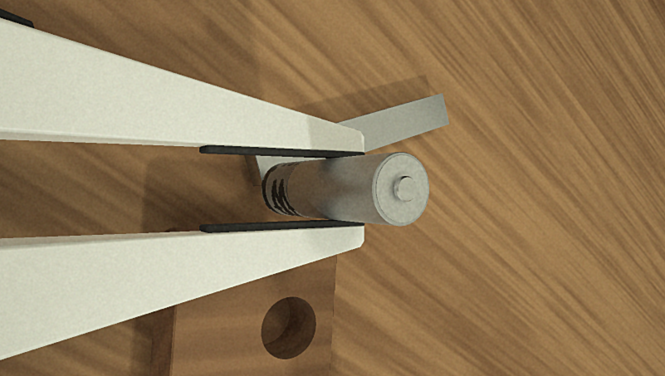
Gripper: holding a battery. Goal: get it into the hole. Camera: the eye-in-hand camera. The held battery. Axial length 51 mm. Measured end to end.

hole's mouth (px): (289,327)
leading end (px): (284,188)
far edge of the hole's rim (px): (315,331)
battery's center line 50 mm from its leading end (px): (403,188)
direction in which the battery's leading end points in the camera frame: [-0.54, 0.00, 0.84]
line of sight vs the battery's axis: 27°
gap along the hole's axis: 0 mm
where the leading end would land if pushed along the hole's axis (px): (284,188)
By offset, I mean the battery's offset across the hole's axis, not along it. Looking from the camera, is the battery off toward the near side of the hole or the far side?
Near side
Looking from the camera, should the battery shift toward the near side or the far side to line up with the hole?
Far side
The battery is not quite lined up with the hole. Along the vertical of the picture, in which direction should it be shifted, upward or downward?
Downward
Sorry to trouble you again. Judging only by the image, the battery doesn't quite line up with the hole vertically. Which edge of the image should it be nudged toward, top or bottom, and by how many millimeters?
Bottom, 36 mm
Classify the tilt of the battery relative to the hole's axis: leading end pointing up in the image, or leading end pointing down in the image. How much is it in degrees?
0°
